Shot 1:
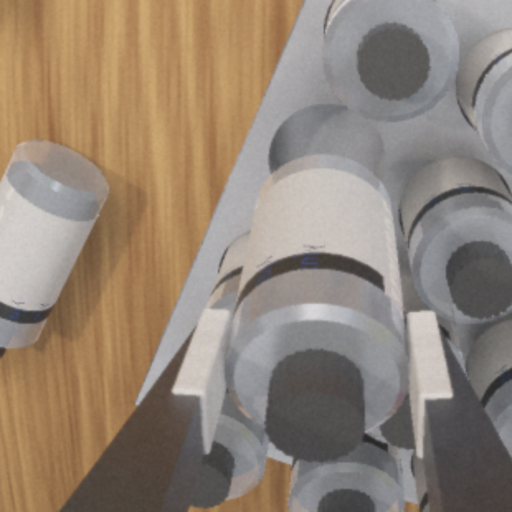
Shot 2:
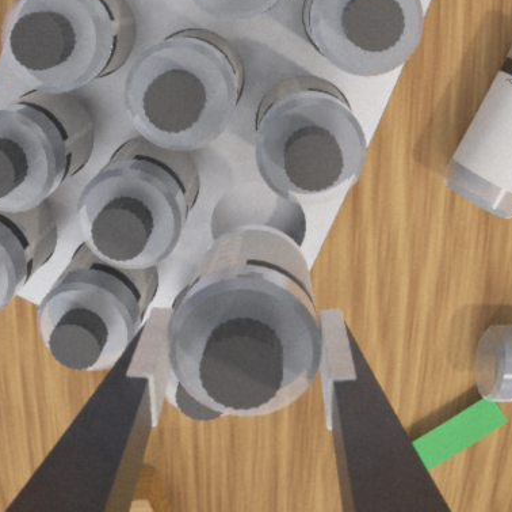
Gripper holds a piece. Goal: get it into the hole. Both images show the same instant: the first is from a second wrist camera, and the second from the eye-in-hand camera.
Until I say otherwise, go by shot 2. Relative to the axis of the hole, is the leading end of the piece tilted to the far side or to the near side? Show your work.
If it were straight, the piece would be seen about 23° from end-on
It's seen about 15° from end-on
Its tail end leans 23 - 15 = 8° to the near side, so its leading end points to the far side
=> far side
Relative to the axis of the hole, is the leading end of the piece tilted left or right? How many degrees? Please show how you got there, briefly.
Leading end at (254, 275)
50 mm back along its center line: (247, 327)
If it were straight, that would be at (249, 355)
The difference has a component of 3.8 px left
At about 4.24 px/mm, that's 3.8 / 4.24 = 0.9 mm
Its tail end leans asin(0.9 / 50) = 1° that way, so its leading end points right
=> 1° right
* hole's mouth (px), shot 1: (327, 160)
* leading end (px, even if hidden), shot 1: (323, 211)
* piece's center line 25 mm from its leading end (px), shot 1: (321, 264)
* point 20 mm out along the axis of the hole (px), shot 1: (325, 180)
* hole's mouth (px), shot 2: (258, 226)
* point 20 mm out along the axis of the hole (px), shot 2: (257, 245)
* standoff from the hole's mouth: 46.3 mm
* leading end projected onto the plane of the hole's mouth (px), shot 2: (257, 226)
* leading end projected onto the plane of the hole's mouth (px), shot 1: (328, 160)
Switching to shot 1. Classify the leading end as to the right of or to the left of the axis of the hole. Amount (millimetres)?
0.3 mm right
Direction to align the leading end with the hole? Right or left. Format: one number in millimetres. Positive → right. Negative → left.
-0.3
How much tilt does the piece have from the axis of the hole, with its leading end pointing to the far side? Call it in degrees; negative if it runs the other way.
-9
